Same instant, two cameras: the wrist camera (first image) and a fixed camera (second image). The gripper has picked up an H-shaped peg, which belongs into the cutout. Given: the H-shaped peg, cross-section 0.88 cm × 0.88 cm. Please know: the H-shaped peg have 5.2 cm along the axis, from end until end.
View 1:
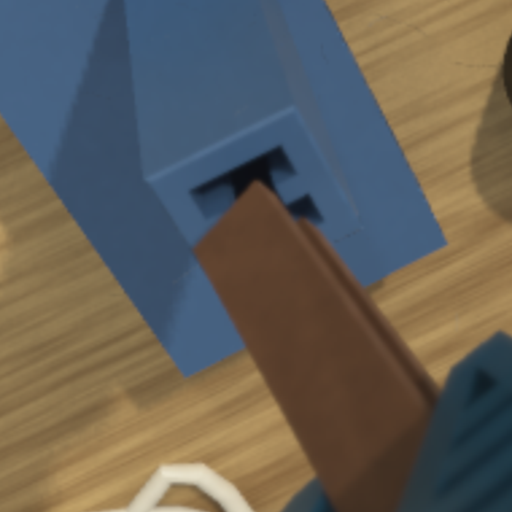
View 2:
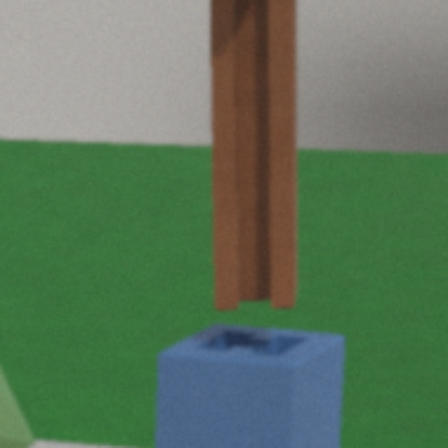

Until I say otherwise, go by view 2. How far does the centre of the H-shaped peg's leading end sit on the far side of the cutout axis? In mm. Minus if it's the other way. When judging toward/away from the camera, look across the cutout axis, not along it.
1
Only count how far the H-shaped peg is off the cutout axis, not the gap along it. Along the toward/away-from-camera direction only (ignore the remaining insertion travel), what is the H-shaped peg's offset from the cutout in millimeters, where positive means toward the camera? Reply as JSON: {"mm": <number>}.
{"mm": -1}
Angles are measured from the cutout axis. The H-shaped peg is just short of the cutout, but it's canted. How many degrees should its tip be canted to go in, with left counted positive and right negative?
+2.7°
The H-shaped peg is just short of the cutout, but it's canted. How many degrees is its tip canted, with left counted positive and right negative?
-2.7°
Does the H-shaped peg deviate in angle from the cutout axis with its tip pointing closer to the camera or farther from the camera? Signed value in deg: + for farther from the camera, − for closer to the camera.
9.6
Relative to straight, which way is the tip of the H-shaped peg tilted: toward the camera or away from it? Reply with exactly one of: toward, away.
away
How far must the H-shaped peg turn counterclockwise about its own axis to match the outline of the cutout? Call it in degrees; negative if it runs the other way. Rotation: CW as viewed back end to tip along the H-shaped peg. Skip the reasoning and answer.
-18.5
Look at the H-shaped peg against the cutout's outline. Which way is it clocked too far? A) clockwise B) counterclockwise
B
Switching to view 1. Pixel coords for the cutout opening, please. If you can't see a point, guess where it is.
(257, 206)
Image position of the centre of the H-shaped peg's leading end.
(256, 237)
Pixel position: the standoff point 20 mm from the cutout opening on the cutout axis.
(285, 317)
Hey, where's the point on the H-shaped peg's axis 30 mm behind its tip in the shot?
(358, 394)
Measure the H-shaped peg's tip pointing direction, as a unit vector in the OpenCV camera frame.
[-0.43, -0.34, 0.84]
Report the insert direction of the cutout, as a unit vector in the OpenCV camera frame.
[-0.29, -0.44, 0.85]
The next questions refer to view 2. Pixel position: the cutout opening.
(252, 343)
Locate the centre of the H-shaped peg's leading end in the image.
(256, 296)
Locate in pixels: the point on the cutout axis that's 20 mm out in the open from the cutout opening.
(259, 170)
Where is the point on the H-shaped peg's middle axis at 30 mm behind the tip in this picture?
(253, 42)
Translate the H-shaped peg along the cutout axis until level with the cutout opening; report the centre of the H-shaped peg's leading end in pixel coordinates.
(254, 341)
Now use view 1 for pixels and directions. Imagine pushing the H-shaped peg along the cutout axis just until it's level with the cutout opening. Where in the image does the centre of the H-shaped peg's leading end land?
(249, 211)
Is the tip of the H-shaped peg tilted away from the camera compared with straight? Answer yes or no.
yes
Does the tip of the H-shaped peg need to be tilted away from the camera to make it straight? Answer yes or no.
no
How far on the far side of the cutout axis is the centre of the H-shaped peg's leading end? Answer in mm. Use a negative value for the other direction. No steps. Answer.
0
